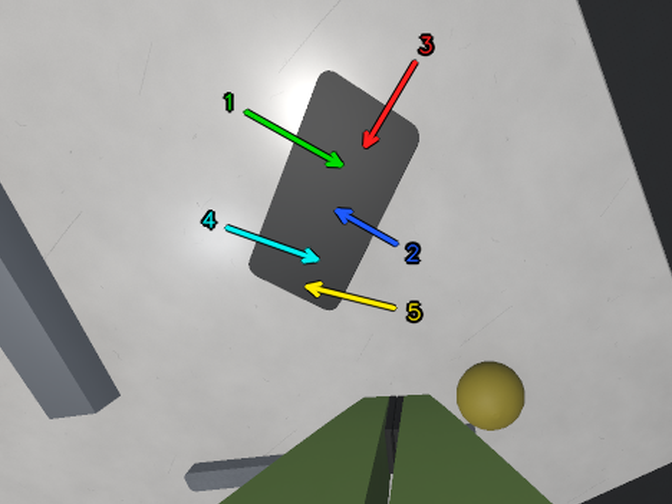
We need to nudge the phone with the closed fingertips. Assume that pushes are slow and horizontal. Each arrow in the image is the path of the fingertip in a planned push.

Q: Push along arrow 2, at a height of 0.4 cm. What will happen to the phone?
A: It slides along with almost no turn.
